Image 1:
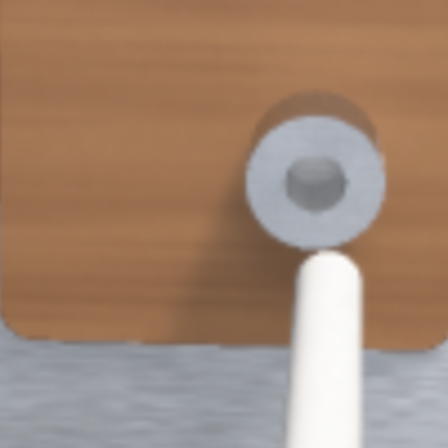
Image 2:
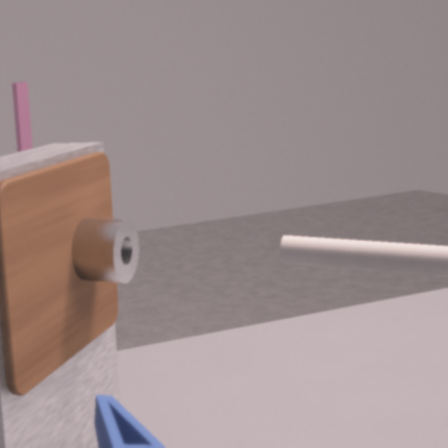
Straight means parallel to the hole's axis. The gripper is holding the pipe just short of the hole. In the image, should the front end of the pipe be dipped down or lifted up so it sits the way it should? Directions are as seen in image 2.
down

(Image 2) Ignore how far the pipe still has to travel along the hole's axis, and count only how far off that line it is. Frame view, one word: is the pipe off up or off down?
up

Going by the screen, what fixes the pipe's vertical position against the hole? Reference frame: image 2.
Bring it lower

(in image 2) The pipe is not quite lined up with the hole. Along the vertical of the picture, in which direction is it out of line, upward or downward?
Upward
